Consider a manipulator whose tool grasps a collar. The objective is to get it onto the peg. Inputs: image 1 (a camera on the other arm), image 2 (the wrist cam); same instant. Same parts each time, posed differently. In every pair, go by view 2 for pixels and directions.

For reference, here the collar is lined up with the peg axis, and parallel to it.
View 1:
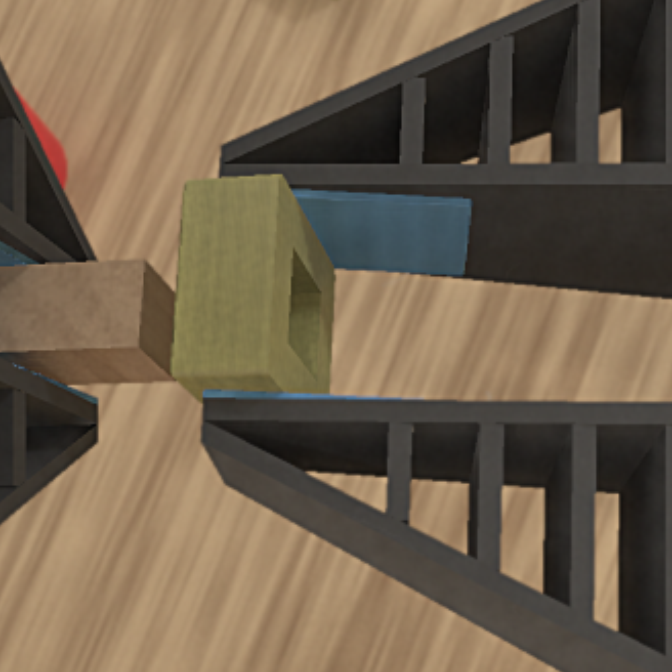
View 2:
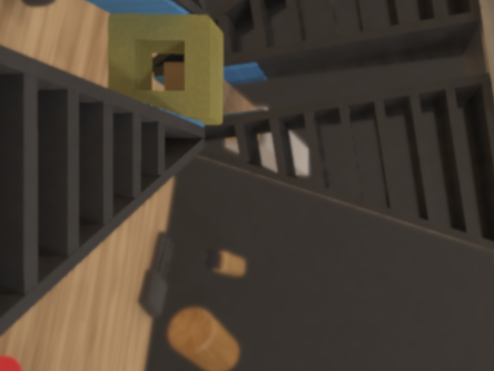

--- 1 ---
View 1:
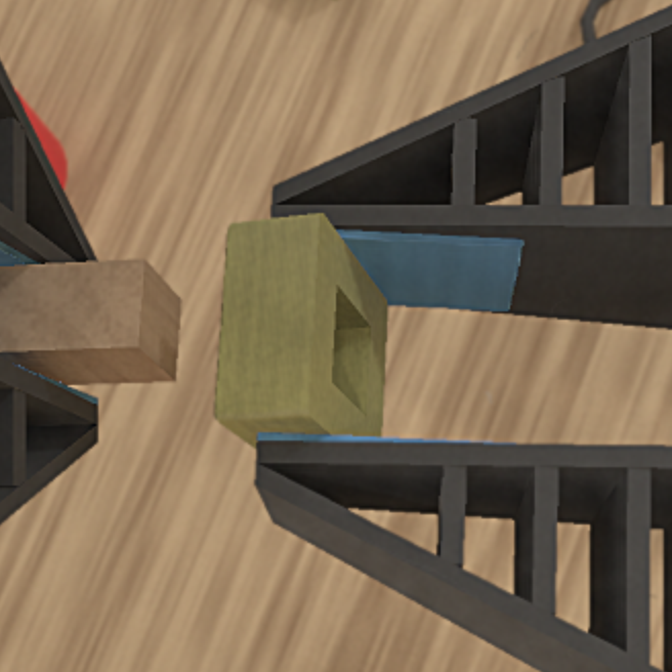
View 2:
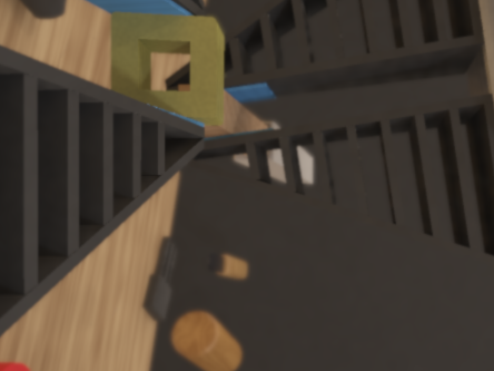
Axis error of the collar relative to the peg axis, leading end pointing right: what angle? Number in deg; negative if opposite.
-6

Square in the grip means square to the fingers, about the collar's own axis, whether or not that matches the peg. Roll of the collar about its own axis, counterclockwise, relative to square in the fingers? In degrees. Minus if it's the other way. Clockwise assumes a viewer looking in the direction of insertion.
0

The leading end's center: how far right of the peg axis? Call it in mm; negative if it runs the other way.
-1.3

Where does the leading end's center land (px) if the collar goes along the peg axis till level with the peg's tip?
(191, 88)

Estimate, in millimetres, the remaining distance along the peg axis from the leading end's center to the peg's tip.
8.7 mm

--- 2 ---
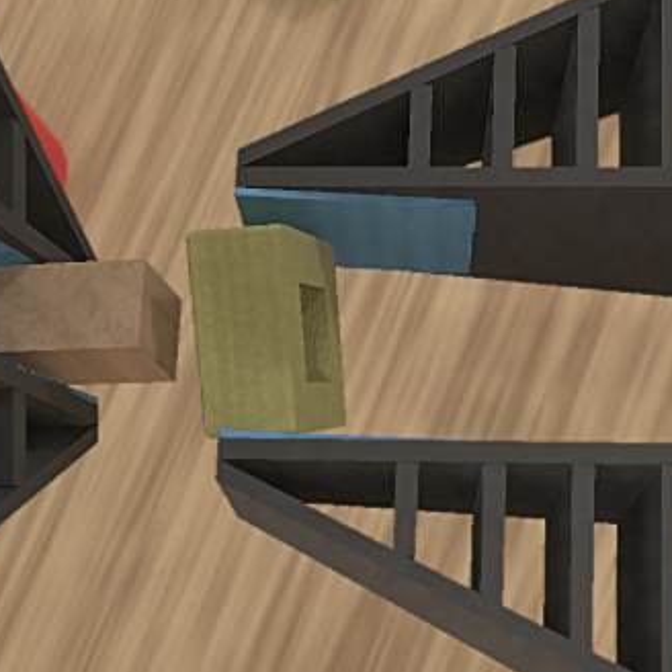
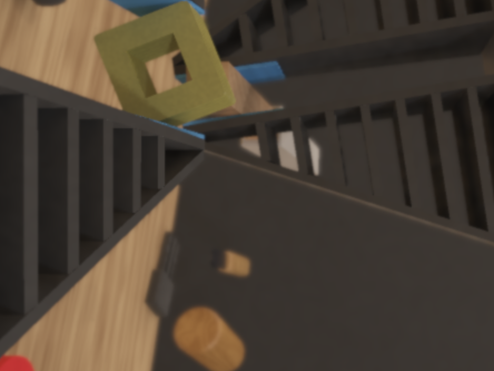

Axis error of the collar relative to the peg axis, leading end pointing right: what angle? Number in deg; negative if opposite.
0

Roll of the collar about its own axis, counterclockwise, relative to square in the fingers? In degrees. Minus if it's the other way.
22

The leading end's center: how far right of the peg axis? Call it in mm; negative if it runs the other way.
-4.1

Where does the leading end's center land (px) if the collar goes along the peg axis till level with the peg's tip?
(184, 82)

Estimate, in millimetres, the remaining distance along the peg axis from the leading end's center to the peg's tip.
4.4 mm

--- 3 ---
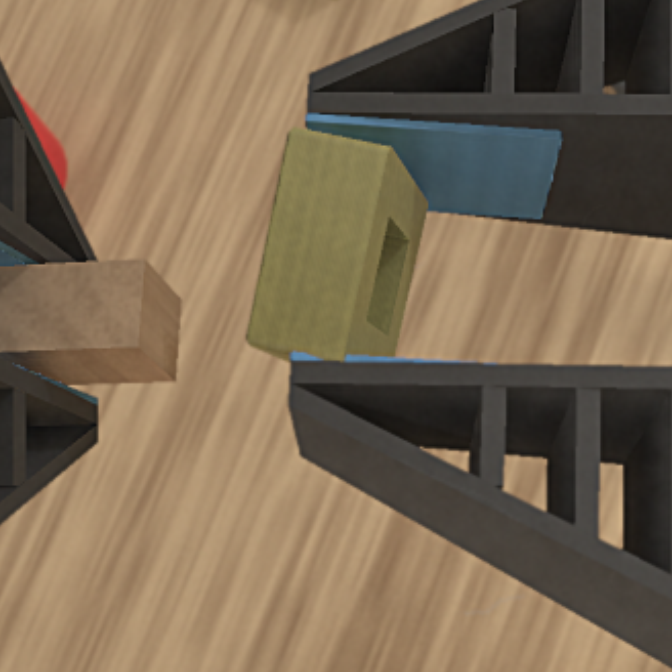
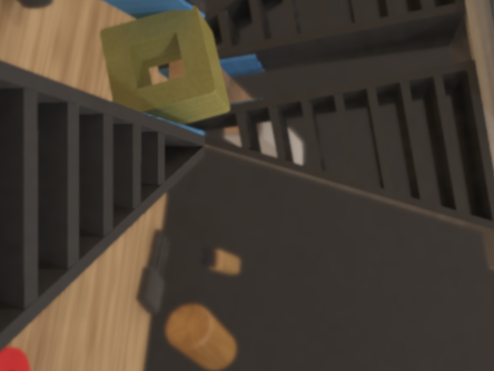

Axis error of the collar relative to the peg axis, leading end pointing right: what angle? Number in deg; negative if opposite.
4

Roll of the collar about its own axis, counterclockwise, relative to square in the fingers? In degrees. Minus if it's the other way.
17

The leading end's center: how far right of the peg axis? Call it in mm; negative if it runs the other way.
1.4

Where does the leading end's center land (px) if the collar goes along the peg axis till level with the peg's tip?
(196, 97)

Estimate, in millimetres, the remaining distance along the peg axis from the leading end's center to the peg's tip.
11.9 mm

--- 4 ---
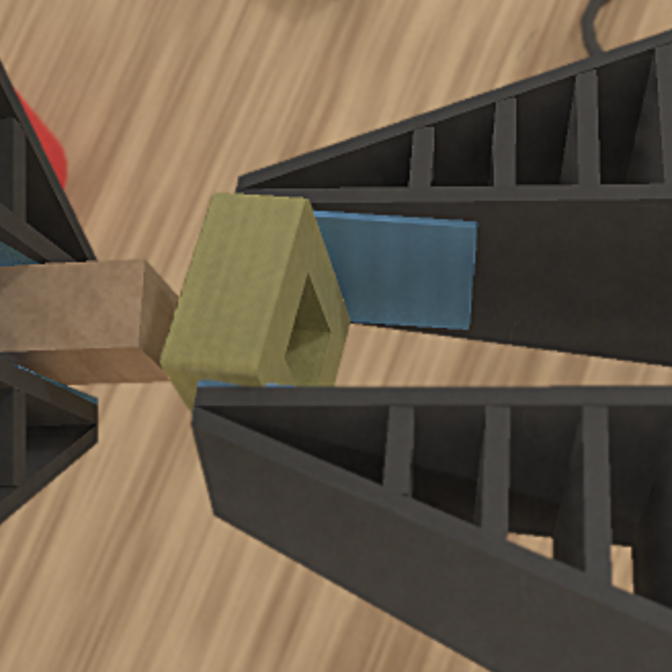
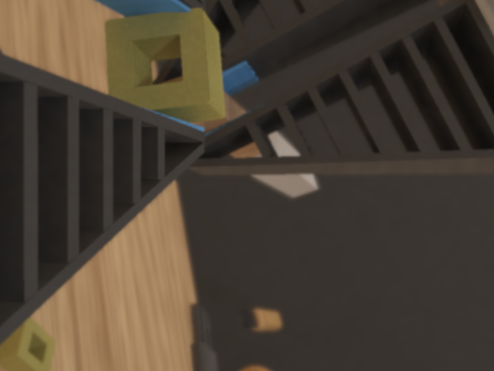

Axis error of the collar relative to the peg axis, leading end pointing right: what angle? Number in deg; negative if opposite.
2

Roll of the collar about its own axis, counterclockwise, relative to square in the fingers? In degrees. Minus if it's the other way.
8

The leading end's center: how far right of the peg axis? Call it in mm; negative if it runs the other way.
-0.3

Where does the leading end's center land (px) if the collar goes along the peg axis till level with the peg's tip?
(186, 88)

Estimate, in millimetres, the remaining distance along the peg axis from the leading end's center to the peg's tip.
5.2 mm

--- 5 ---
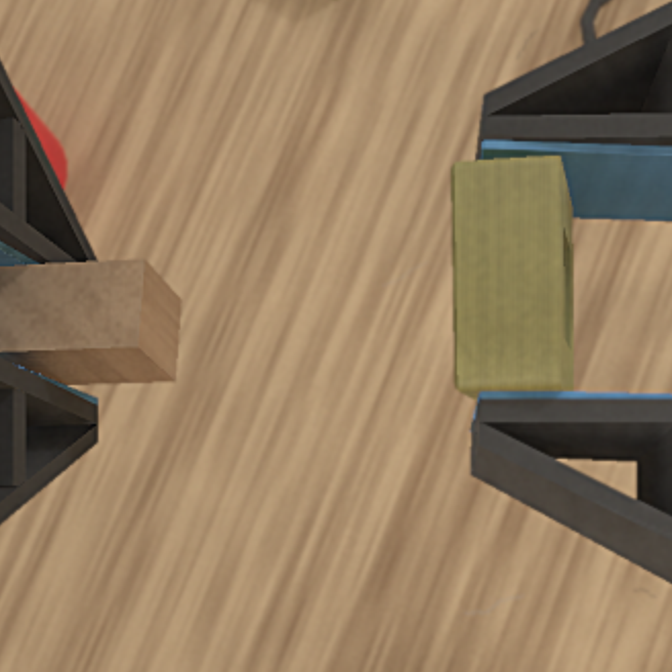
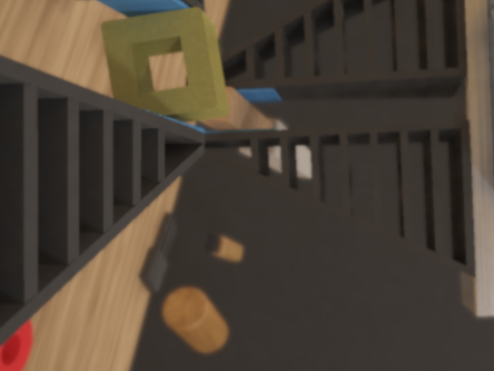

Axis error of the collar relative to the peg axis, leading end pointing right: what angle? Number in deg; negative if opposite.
0

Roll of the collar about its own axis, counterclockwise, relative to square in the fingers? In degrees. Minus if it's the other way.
10

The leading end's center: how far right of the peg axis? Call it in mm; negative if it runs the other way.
1.0

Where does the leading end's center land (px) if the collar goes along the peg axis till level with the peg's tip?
(217, 106)

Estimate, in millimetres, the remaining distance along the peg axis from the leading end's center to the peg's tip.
26.1 mm
